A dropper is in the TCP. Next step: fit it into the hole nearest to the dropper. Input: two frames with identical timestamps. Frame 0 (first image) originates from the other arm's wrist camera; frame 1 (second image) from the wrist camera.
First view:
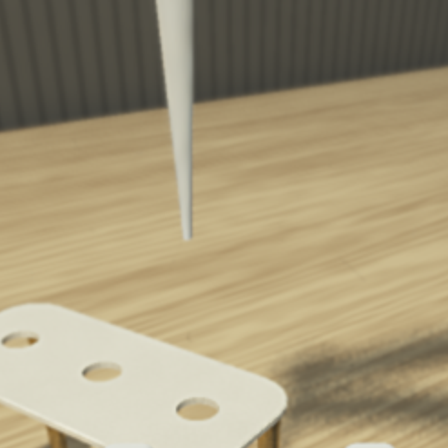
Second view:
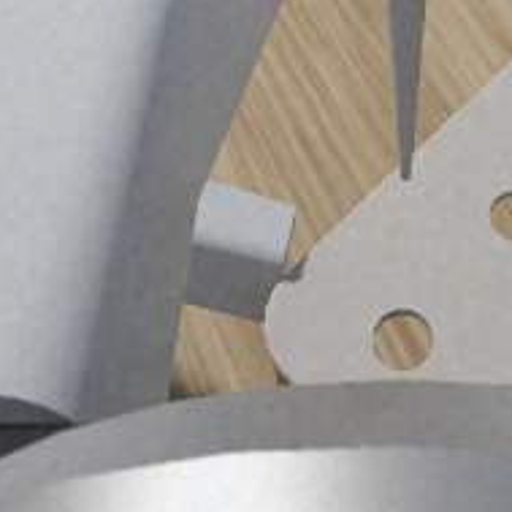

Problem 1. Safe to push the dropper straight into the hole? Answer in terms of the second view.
Yes. It's lined up and straight, so push it straight in.
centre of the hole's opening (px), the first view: [197, 408]
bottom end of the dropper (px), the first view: [187, 238]
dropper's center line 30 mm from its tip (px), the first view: [176, 40]
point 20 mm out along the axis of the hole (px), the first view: [193, 319]
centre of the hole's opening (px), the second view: [402, 339]
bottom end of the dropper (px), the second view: [405, 175]
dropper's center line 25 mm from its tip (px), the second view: [405, 38]
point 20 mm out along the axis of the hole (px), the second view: [402, 251]
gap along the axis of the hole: 35.2 mm
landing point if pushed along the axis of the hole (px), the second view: [405, 337]
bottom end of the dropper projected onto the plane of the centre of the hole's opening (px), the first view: [196, 407]
